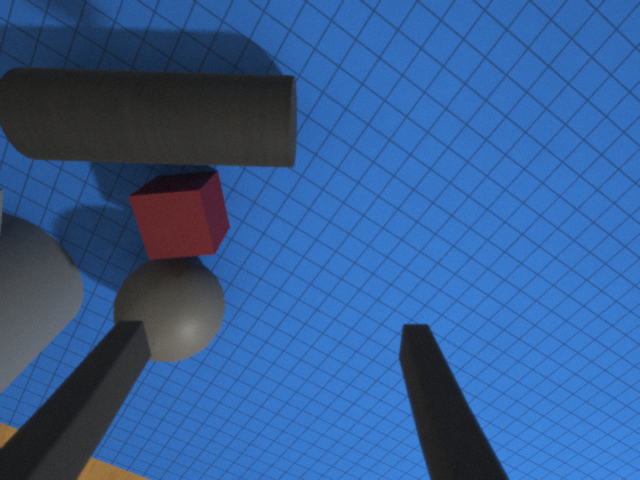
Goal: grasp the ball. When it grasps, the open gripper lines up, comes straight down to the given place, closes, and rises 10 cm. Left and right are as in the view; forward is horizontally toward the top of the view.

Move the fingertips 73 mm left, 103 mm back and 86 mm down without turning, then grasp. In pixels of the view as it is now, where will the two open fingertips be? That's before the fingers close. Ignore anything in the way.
(120, 377) and (234, 379)

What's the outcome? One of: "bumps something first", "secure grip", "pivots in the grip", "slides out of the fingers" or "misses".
misses
